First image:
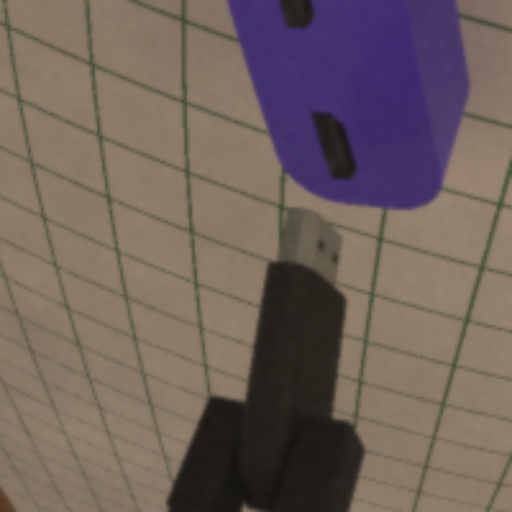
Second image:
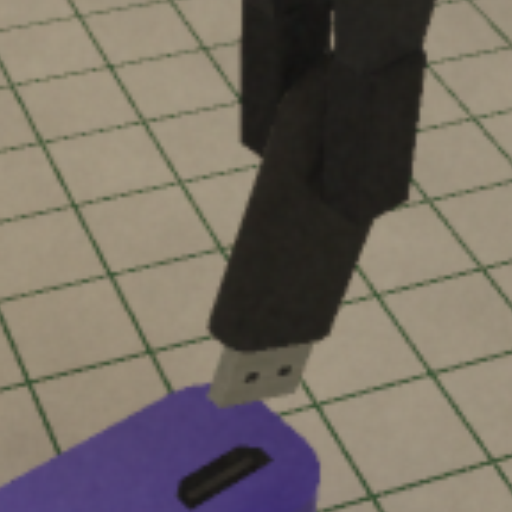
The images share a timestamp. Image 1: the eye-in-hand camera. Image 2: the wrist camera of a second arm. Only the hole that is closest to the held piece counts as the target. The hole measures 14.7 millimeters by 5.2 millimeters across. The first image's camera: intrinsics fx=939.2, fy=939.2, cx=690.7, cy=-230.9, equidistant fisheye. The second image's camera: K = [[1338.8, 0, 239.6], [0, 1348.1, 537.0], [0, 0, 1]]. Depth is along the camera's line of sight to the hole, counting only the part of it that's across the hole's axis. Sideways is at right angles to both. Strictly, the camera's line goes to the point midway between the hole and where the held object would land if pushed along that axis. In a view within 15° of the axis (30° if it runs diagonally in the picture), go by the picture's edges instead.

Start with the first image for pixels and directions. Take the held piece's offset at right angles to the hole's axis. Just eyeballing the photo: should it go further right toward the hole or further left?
It should go further left.
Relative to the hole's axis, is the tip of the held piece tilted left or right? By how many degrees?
left, 11°
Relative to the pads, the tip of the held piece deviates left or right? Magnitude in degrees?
left, 1°
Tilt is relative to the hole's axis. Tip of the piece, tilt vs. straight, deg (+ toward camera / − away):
19°
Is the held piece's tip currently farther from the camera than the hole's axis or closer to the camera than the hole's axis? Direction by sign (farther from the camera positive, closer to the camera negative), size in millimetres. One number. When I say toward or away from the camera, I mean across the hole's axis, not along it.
3.6
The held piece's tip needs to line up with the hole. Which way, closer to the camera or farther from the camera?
closer
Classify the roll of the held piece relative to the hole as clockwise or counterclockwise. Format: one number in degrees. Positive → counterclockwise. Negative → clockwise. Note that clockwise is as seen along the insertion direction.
1
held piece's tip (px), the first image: [318, 224]
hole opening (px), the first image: [336, 147]
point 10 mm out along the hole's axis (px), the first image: [316, 192]
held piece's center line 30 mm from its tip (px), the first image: [289, 417]
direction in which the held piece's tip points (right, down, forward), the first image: [-0.02, -0.68, 0.73]
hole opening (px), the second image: [220, 473]
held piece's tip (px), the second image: [246, 392]
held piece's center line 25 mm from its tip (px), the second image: [310, 217]
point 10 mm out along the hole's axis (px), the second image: [222, 422]
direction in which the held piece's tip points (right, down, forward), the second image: [-0.30, 0.78, 0.55]
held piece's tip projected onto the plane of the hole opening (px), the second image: [243, 459]
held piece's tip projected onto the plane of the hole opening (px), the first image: [342, 166]
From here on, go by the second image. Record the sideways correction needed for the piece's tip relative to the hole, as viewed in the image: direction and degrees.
Right, 16°
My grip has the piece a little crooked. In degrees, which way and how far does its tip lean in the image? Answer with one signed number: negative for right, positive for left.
16°
